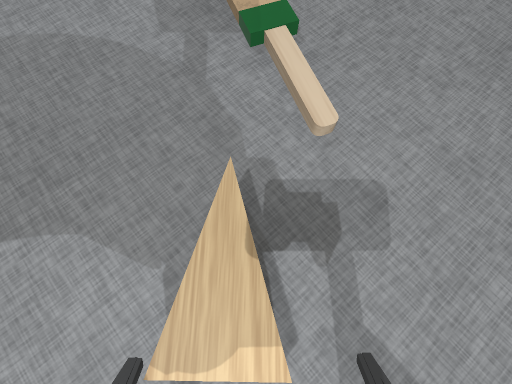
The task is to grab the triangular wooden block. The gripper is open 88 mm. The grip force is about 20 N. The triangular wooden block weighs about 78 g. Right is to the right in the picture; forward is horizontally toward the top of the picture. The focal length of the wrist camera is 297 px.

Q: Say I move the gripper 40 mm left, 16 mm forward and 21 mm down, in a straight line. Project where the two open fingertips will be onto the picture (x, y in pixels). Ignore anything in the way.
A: (80, 318) and (258, 315)

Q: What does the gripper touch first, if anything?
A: The triangular wooden block
